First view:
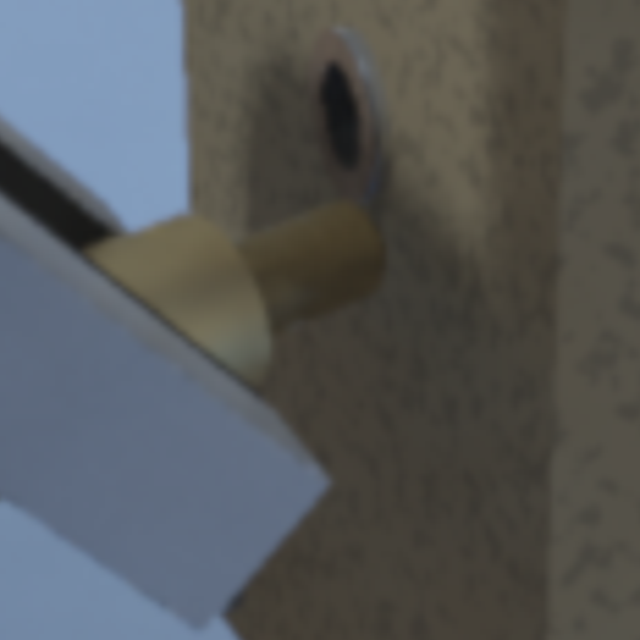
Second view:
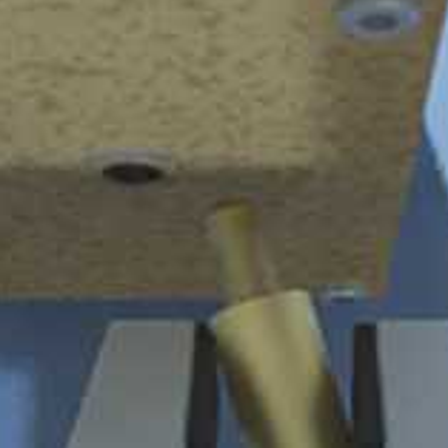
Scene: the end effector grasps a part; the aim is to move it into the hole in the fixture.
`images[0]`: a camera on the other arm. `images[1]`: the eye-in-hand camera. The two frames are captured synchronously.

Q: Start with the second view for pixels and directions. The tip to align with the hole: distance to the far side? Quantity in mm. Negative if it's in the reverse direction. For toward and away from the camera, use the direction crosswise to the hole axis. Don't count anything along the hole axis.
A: -2.6
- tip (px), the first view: (365, 243)
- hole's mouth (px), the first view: (341, 116)
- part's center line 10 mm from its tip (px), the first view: (225, 300)
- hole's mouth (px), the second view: (132, 173)
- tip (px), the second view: (227, 207)
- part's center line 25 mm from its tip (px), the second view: (299, 445)
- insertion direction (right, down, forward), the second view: [0.00, -0.98, 0.20]
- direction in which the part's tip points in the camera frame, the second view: [-0.28, -0.95, 0.16]
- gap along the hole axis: 2.4 mm
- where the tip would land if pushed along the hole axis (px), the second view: (227, 184)
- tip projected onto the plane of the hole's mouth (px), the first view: (403, 236)
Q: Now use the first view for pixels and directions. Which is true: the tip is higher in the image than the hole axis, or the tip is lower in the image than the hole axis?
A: lower
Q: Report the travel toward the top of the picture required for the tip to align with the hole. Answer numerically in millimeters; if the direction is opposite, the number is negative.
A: +7.0
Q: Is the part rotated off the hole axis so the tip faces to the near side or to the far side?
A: far side
